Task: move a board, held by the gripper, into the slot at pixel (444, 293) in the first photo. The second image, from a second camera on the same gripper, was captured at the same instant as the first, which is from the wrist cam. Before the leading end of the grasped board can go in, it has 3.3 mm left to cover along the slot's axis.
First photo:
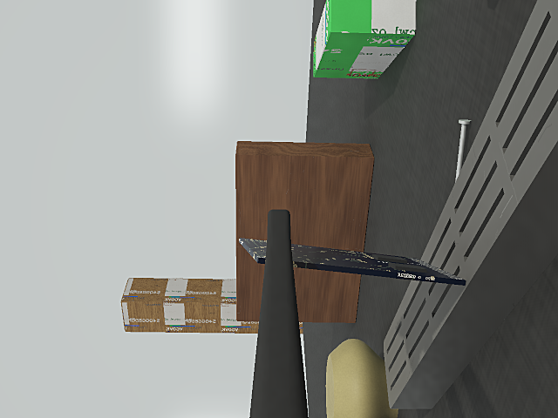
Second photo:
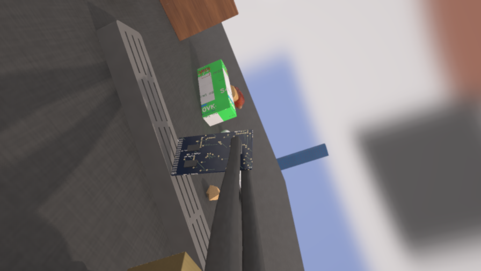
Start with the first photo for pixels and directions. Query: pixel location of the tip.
[438, 270]
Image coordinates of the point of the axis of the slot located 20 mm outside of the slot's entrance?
[382, 292]
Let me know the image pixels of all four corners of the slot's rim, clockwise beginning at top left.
[458, 264], [460, 270], [432, 318], [431, 313]
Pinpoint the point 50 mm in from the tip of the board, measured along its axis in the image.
[285, 253]
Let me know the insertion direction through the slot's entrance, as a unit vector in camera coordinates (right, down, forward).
[1.00, 0.02, 0.03]
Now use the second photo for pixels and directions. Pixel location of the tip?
[175, 155]
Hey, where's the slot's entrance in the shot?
[166, 148]
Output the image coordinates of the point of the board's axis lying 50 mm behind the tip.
[237, 149]
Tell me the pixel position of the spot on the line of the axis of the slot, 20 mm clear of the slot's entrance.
[189, 140]
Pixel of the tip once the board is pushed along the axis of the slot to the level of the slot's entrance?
[171, 157]
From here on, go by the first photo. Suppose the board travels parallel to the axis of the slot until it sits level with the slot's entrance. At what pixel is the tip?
[449, 271]
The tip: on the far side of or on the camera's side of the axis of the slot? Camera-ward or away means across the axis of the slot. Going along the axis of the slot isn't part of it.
Camera's side
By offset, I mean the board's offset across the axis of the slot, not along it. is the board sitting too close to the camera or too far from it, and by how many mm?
too close to the camera, 5.2 mm
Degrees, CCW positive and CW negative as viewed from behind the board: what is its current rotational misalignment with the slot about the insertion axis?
-40°
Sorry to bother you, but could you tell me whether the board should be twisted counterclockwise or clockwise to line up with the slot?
Counterclockwise
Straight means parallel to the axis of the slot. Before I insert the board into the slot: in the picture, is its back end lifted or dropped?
Lifted
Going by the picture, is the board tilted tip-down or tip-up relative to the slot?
tip-down
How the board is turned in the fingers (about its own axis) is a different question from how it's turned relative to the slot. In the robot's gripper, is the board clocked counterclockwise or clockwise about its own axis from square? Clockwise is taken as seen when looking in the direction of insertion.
Counterclockwise
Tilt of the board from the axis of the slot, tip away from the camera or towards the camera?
Away
